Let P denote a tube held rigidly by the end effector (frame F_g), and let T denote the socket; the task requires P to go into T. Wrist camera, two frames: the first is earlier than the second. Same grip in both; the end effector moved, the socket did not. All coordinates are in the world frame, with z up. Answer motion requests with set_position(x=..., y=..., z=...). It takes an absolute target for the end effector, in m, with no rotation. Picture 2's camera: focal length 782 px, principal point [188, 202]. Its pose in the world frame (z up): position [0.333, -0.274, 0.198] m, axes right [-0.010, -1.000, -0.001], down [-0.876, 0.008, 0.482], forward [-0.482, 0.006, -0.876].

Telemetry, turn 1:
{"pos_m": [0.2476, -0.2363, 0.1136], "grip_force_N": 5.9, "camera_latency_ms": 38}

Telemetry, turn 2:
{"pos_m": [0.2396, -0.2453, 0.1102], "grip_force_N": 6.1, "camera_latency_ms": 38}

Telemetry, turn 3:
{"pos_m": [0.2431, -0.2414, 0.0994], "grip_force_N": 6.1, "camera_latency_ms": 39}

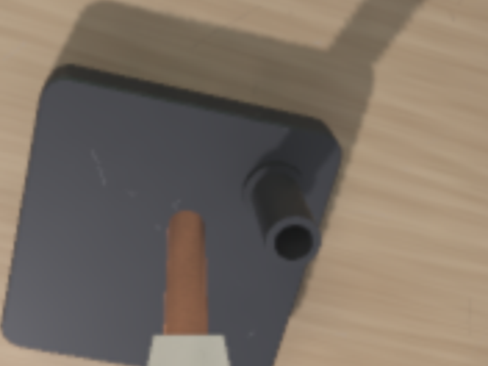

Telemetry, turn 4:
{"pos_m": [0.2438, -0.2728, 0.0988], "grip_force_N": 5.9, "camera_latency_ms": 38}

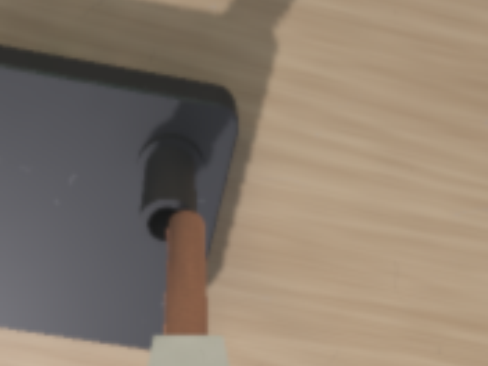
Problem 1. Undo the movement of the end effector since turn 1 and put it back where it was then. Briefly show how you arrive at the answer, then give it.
Now at [0.2438, -0.2728, 0.0988]
Move by [0.0038, 0.0365, 0.0148]
x: 0.2438 + 0.0038 = 0.2476
y: -0.2728 + 0.0365 = -0.2363
z: 0.0988 + 0.0148 = 0.1136
Answer: set_position(x=0.2476, y=-0.2363, z=0.1136)
